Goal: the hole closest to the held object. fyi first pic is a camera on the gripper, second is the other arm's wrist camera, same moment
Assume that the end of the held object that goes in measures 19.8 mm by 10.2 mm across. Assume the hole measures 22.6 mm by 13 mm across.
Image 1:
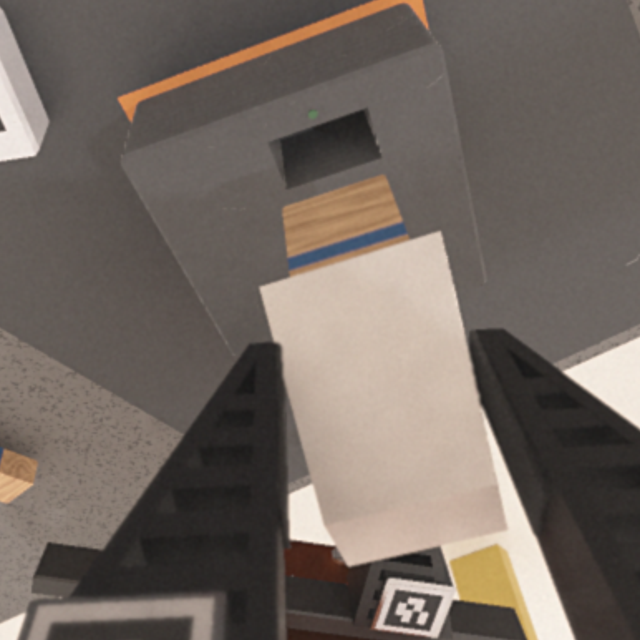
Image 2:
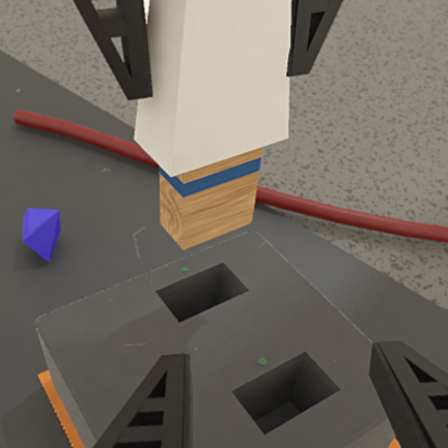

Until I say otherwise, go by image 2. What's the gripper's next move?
It's lined up and straight, so push it straight in.
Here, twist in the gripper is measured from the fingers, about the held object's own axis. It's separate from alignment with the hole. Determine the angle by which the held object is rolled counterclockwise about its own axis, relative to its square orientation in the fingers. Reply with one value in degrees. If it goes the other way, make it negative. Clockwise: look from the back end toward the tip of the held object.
16
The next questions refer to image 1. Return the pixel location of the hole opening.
(325, 150)
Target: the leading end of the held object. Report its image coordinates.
(339, 211)
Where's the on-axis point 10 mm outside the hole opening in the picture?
(331, 173)
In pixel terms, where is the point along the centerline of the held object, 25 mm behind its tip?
(361, 299)
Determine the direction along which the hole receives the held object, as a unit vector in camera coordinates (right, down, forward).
[-0.05, -0.61, 0.79]
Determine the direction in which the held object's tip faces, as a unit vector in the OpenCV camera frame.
[-0.05, -0.61, 0.79]
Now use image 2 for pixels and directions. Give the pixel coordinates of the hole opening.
(202, 290)
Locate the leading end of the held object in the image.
(206, 225)
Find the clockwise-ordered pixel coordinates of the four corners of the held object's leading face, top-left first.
(162, 226), (227, 202), (249, 223), (183, 250)
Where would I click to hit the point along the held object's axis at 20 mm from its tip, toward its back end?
(210, 154)
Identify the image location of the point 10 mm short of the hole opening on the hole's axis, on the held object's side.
(204, 265)
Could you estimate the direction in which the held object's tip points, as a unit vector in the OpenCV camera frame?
[-0.03, 0.69, 0.72]
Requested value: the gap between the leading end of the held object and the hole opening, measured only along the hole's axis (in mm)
24
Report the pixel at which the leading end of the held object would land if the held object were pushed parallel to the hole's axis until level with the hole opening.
(202, 290)
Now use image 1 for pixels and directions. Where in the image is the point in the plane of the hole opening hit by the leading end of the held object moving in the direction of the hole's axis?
(325, 150)
